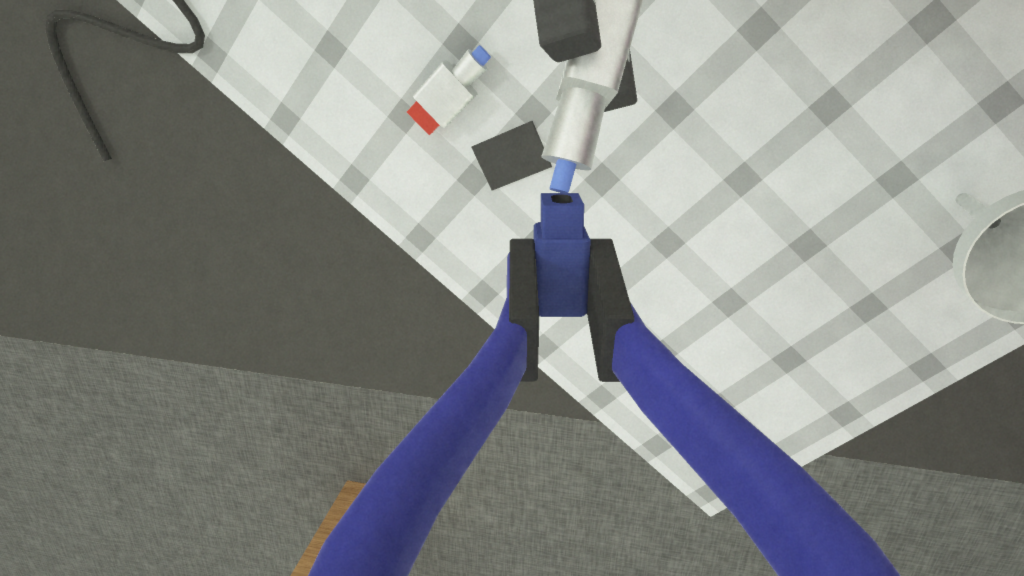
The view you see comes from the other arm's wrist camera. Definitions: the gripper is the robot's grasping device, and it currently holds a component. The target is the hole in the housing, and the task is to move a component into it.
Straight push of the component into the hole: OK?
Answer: No. Tilt the component's tail end 14 degrees to the left and 15 degrees toward the viewer, pivoting on its tip. Shift the component 1 mm to the right and 4 mm away from the viewer. Then slide it straight in.

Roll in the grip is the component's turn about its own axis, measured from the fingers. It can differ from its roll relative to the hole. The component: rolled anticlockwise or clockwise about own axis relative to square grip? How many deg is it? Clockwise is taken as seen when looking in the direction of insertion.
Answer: anticlockwise, 23 degrees

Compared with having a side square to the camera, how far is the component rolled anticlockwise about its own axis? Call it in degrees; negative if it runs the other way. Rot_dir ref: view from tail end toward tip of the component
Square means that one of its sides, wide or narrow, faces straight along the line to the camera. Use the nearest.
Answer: 3

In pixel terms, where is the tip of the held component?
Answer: (558, 191)

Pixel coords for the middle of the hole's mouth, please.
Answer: (561, 198)

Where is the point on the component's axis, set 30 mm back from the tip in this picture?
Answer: (598, 45)

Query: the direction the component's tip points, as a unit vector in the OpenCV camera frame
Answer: [-0.26, 0.96, 0.10]

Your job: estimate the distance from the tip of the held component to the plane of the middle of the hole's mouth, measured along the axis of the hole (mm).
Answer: 2 mm

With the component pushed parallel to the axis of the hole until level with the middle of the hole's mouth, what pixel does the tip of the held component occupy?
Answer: (558, 202)

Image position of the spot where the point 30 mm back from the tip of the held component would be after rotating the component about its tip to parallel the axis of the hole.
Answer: (562, 33)
